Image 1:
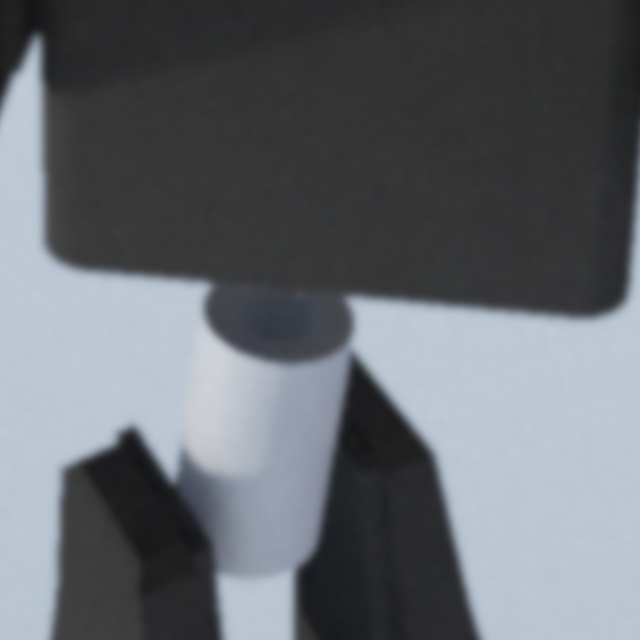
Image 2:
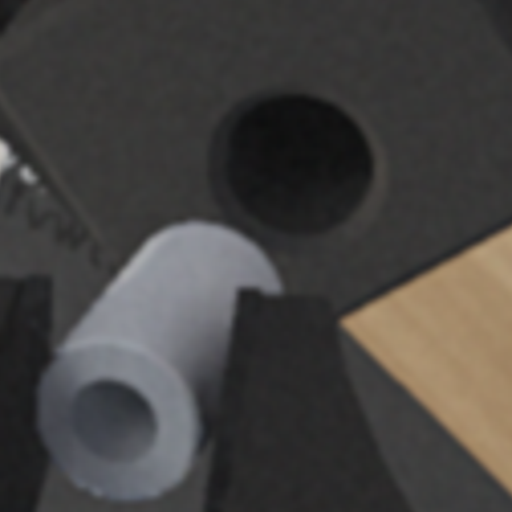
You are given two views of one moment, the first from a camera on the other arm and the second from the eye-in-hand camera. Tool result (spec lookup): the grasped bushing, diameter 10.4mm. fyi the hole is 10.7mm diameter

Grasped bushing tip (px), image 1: [279, 314]
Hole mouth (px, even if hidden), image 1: [348, 113]
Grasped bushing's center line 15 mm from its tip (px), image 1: [248, 495]
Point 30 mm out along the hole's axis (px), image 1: [335, 474]
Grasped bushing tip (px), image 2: [206, 299]
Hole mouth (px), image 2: [296, 171]
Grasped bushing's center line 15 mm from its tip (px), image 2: [129, 400]
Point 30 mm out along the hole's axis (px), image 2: [225, 359]
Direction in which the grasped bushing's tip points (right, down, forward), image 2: [0.32, -0.33, 0.89]
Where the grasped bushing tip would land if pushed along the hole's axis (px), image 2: [247, 200]
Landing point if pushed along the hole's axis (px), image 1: [284, 107]
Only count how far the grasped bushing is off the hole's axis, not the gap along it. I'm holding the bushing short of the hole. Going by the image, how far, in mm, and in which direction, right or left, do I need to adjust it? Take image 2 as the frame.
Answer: 2 mm, right
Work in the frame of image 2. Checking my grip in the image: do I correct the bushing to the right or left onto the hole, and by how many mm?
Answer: Right, 2 mm
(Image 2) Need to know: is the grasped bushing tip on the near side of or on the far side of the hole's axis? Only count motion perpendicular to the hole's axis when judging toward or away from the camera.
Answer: Far side
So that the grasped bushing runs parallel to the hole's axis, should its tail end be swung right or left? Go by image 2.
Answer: Right
